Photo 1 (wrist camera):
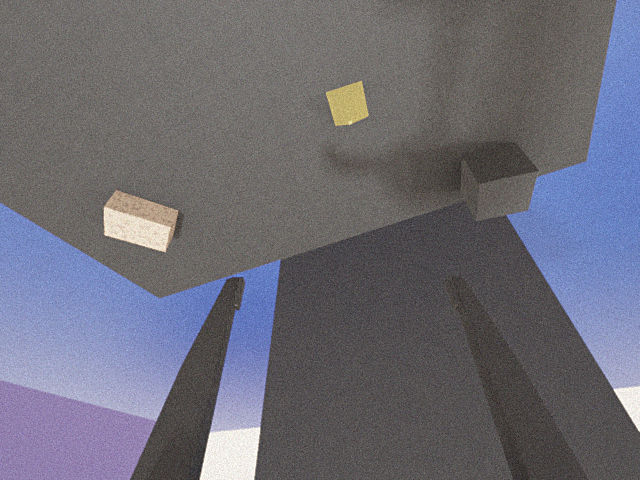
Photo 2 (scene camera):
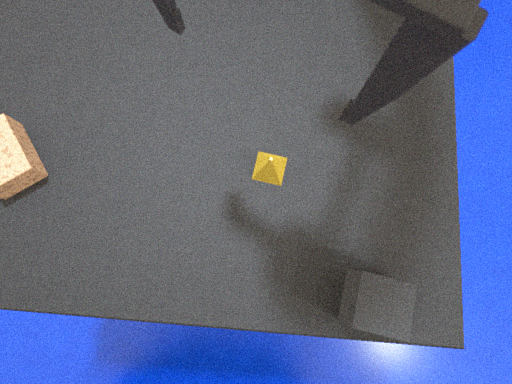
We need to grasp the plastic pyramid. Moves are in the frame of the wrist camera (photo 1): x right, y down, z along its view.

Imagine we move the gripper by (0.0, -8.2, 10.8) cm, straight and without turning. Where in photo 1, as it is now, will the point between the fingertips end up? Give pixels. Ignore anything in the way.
(334, 165)

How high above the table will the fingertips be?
5.2 cm

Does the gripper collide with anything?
No
